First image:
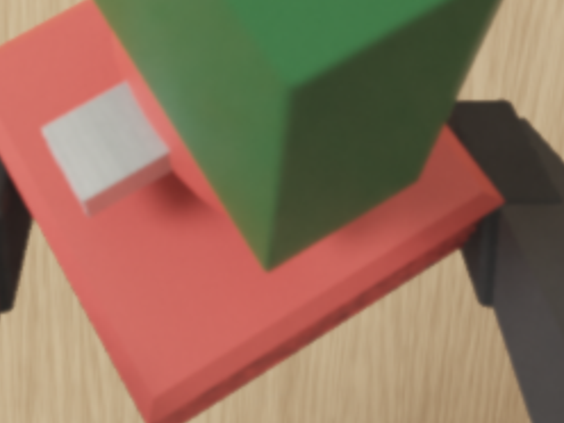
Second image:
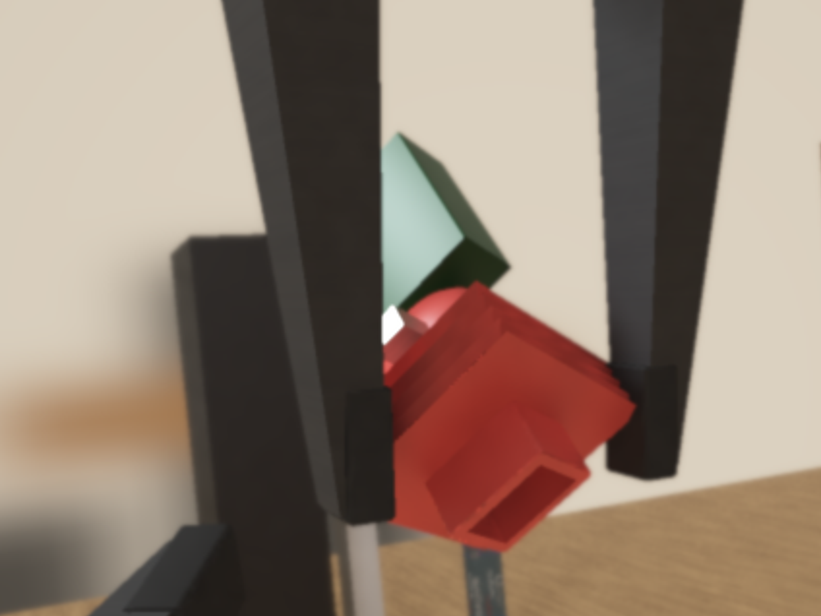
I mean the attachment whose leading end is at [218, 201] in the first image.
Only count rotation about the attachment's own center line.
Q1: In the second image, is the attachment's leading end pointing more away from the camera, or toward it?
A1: toward
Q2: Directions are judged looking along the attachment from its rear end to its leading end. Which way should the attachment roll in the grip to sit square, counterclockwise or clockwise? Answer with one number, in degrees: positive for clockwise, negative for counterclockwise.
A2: 30.1
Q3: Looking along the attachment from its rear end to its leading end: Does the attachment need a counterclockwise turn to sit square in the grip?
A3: no
